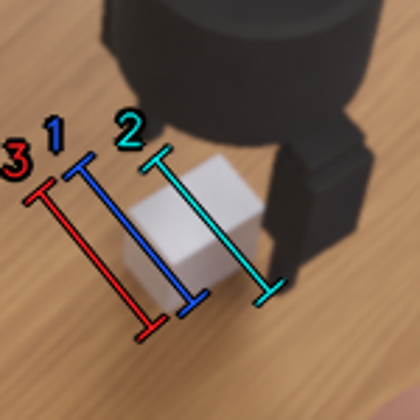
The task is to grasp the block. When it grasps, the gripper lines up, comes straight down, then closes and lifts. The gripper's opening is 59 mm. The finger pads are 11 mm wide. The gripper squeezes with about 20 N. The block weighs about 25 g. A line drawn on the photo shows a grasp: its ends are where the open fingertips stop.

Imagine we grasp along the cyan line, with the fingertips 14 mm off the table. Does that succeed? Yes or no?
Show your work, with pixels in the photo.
Open fingertips: (155, 159) and (270, 292)
Way in: clear.
The fingers overlap it by 19 mm from their tips.
Width at the pads: 22 mm
Once gripped, the pads press on it head-on.
Weight: about 25 g
Center of mass: (192, 234), 8 mm horizontally from the middle of where it's gripped
The pads can hold that.
Answer: Yes
